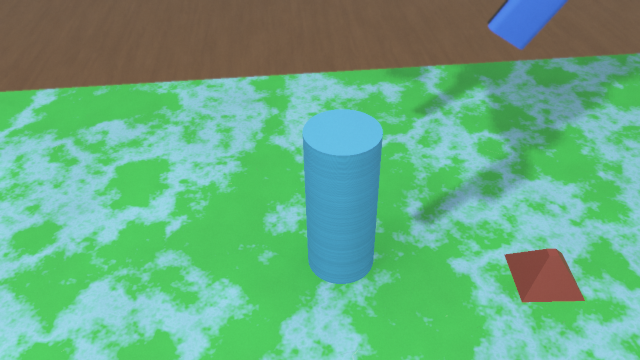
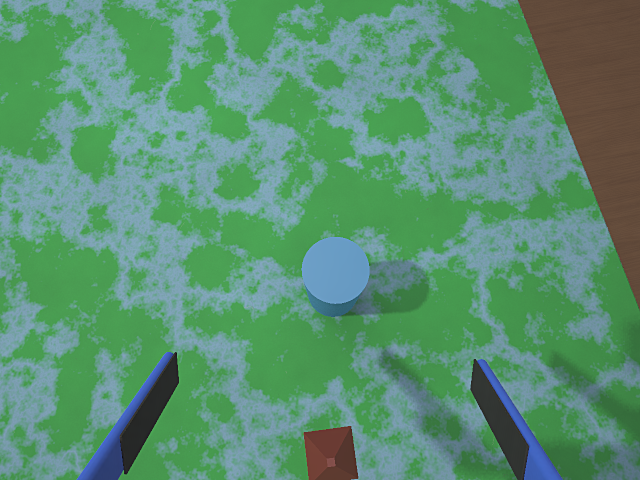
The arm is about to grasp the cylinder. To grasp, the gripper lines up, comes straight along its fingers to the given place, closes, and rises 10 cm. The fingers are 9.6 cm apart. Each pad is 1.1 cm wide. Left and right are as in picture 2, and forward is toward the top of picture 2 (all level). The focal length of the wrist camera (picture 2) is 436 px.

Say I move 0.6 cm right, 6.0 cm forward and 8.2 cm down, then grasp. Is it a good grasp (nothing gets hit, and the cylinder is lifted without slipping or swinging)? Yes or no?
Yes

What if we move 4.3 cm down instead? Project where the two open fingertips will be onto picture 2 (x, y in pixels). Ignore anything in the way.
(211, 364) and (438, 369)

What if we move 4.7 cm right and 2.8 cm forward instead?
(322, 282) and (604, 287)

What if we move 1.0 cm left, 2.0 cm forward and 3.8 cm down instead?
(187, 315) and (414, 320)

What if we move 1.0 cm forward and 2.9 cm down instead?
(204, 338) and (446, 343)

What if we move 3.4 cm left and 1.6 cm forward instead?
(83, 316) and (367, 322)

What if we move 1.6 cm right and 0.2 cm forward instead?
(226, 359) and (520, 366)

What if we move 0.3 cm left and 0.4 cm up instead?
(164, 367) and (466, 374)
